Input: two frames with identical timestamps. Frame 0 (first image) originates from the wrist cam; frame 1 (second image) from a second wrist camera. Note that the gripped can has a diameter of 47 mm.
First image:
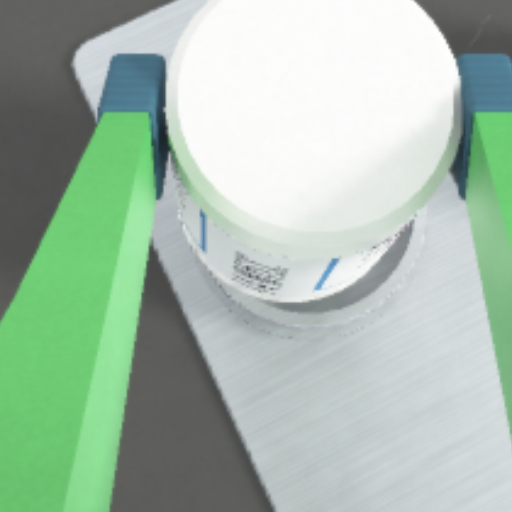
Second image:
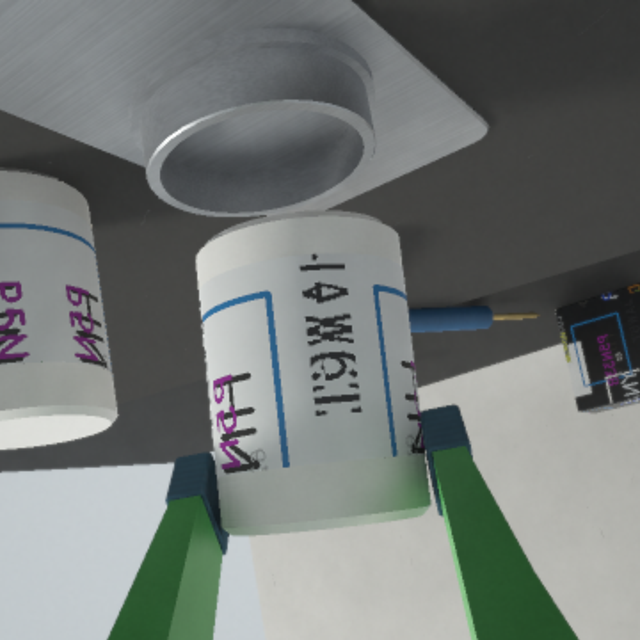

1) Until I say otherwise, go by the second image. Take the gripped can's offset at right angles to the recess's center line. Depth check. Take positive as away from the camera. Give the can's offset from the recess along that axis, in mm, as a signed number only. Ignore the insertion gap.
-1.0
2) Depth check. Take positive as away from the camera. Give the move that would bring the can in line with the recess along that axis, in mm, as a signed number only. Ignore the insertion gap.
+1.0
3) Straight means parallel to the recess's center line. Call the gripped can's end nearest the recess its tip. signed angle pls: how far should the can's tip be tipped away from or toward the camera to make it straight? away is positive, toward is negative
+3.1°
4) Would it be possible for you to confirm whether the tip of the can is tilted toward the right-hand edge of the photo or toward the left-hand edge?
It is tilted toward the right-hand edge.
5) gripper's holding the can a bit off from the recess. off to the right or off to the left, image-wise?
to the right
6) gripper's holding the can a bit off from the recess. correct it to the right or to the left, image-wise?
to the left
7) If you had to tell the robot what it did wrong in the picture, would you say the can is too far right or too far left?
I'd say it's too far right.
